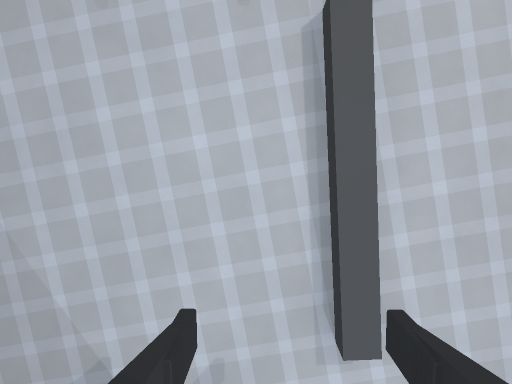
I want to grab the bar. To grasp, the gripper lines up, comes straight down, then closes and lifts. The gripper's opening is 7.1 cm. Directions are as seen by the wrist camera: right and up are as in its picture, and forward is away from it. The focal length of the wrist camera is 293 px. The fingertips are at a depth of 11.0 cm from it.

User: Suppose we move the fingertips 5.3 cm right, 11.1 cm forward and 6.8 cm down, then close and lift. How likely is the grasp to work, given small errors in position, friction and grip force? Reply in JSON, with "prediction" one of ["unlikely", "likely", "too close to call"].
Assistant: {"prediction": "likely"}

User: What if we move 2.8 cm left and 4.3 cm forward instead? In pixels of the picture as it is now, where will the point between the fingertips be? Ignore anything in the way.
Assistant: (227, 290)

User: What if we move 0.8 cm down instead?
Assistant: (291, 350)

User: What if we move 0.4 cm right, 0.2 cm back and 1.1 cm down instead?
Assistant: (301, 361)

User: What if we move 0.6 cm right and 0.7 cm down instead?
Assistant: (306, 347)

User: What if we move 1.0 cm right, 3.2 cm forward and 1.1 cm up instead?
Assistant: (302, 275)

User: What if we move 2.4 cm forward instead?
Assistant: (283, 305)
